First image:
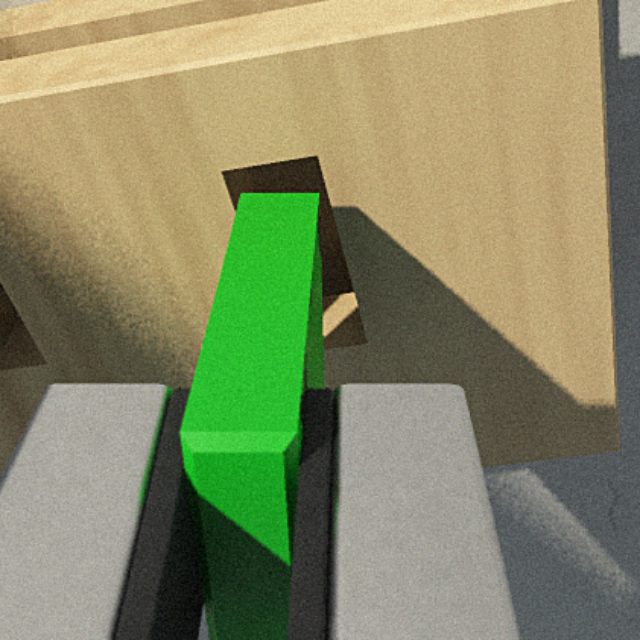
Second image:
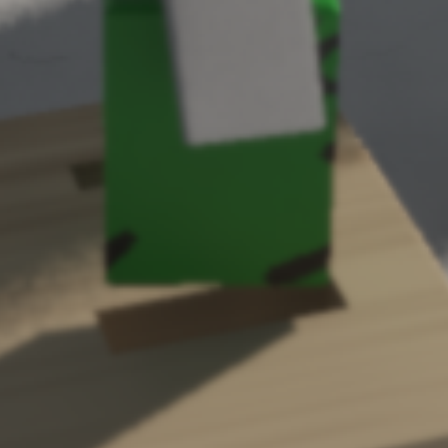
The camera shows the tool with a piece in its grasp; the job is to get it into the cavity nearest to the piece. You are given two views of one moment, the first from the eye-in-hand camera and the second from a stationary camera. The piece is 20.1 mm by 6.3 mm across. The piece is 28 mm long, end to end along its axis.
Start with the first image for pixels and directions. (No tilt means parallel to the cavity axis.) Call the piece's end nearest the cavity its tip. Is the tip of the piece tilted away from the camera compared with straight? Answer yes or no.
yes
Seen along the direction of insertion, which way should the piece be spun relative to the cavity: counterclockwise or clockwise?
It should be spun counterclockwise.
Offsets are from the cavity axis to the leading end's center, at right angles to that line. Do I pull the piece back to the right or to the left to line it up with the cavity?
right
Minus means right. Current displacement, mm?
1.0 mm
